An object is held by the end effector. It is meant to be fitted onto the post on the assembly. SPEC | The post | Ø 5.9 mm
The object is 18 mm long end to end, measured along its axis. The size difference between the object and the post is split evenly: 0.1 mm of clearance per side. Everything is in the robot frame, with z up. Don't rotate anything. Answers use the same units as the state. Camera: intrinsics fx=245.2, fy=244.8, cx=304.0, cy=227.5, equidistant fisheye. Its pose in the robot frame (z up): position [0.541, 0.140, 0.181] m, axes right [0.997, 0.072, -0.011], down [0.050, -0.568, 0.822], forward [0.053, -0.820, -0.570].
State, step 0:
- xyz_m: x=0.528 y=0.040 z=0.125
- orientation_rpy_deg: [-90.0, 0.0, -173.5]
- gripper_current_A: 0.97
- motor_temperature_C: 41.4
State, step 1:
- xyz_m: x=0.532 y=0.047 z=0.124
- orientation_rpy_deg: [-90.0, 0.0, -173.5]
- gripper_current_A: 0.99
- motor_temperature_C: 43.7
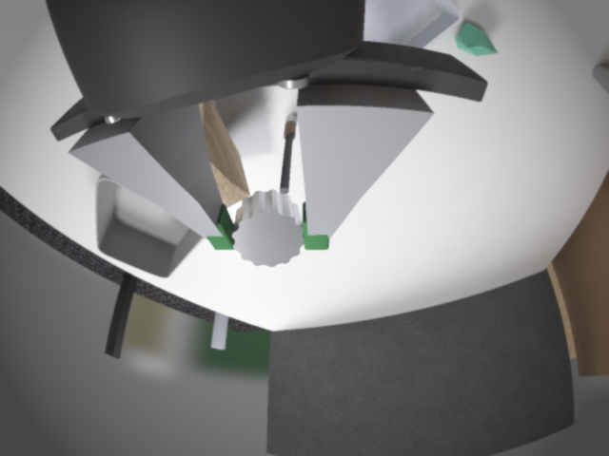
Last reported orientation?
[-90.0, 0.0, -173.5]
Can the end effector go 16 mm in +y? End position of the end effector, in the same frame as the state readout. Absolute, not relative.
x=0.532 y=0.063 z=0.124
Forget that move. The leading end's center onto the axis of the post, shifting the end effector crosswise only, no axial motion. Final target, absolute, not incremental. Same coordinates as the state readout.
x=0.538 y=0.035 z=0.124
